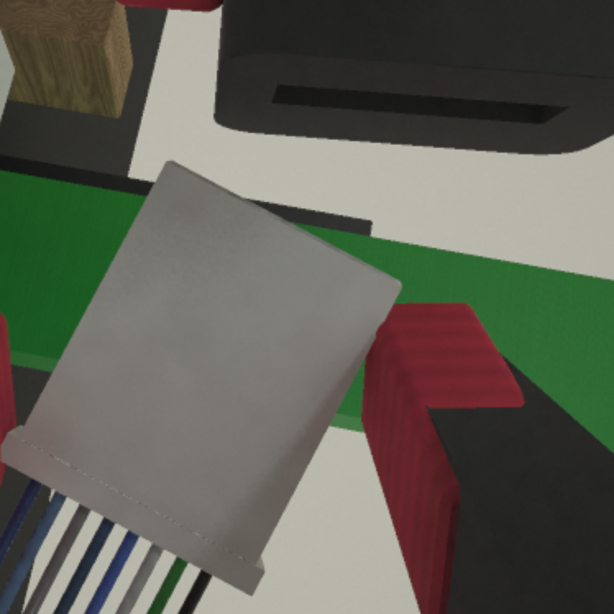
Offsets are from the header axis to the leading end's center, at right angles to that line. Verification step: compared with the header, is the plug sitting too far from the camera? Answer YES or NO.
YES
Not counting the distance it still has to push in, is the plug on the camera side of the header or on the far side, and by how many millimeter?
On the far side, 2.7 mm.
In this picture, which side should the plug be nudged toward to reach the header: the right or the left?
It should be nudged toward the right.
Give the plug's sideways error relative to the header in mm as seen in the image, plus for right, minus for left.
-8.8 mm
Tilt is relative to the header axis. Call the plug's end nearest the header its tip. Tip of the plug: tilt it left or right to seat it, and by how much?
Left by 23.7°
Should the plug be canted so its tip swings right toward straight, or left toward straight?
Left
